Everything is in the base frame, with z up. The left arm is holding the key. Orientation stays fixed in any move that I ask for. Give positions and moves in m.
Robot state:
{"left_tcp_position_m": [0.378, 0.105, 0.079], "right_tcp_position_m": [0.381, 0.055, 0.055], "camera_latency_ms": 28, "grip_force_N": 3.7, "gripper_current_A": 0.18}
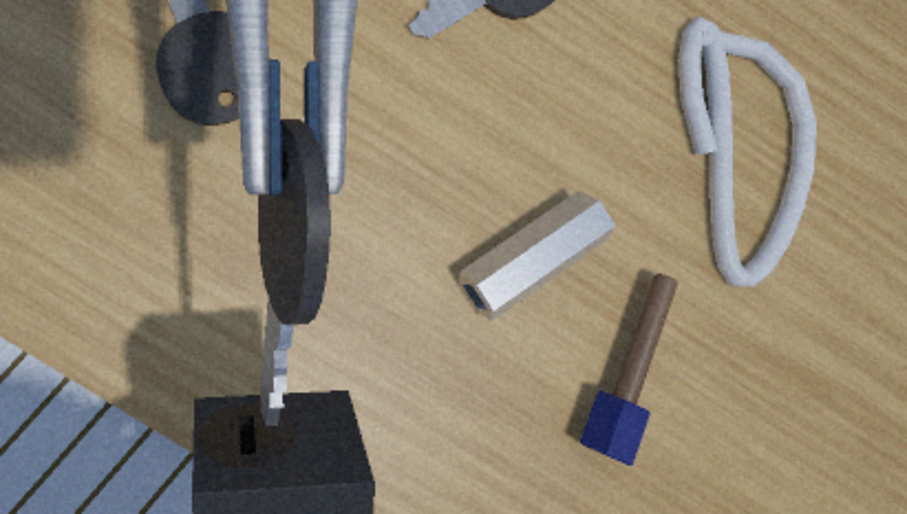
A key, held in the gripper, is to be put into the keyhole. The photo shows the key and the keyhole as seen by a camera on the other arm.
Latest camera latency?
28 ms

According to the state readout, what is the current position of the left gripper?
[0.378, 0.105, 0.079]

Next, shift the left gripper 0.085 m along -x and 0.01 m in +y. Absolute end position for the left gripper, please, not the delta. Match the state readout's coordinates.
[0.293, 0.115, 0.079]
